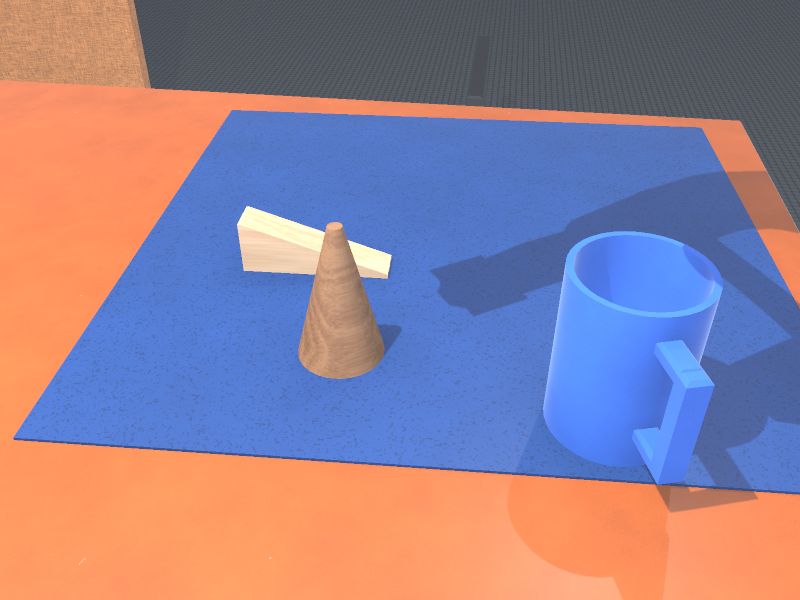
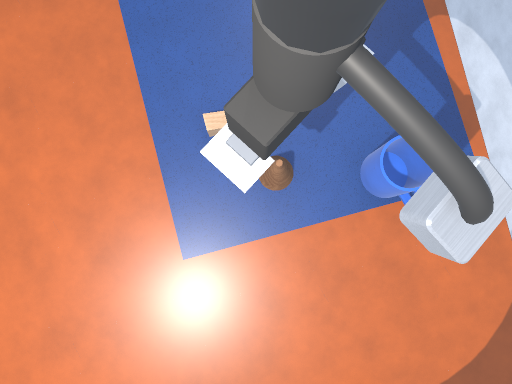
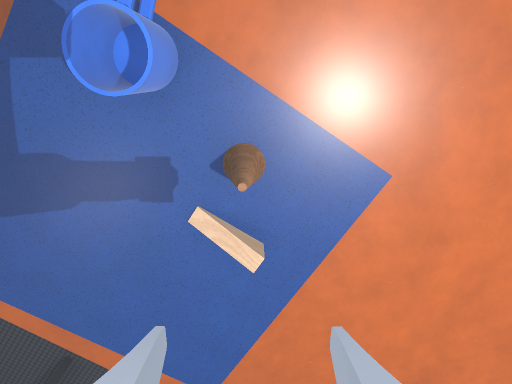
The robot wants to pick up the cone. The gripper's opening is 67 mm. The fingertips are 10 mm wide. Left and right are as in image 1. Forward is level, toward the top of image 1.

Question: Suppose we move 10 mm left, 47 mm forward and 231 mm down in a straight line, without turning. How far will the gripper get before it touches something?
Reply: All the way
